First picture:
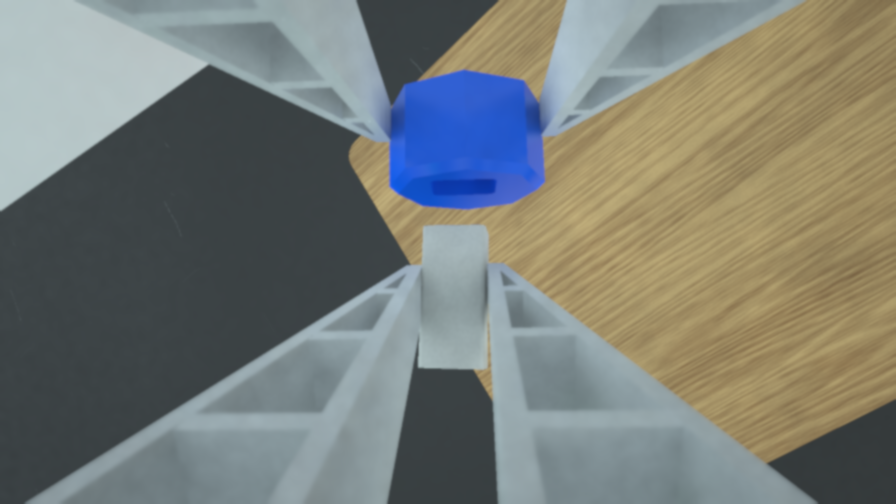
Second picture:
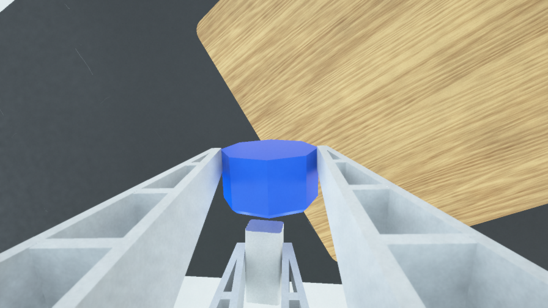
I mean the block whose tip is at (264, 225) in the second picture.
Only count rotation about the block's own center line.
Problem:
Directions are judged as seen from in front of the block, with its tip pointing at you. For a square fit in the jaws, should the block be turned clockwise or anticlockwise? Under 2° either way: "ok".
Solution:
Anticlockwise
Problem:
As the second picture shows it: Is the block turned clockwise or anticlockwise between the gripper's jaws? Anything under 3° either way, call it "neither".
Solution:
Clockwise
